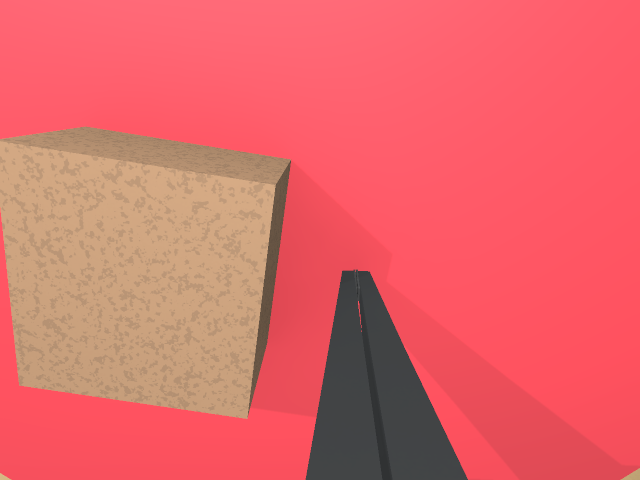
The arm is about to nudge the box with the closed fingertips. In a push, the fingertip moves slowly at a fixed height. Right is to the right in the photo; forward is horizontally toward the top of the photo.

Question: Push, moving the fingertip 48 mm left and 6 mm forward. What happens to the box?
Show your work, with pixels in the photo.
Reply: The push goes from (355, 275) to (228, 259).
In the photo, it goes mostly left.
The center of mass is at (162, 266). Projected to the push's height, it's at (180, 248).
The push's line passes through the center of mass.
Pushing left, through the center of mass, slides it with almost no turn.
Answer: It slides along with almost no turn.

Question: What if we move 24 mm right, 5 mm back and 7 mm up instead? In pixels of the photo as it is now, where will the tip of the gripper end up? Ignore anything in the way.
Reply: (422, 297)

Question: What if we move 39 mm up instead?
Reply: (361, 331)
